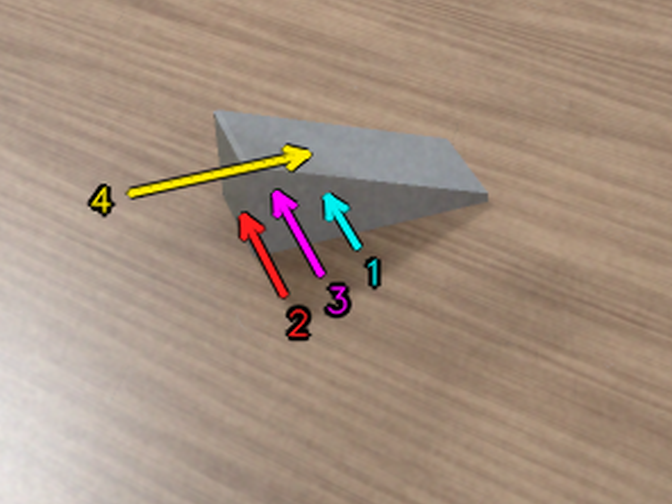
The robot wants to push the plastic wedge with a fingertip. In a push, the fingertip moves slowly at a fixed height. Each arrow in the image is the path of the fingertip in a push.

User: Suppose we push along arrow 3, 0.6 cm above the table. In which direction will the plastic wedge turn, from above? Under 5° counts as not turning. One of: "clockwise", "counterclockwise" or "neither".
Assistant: clockwise
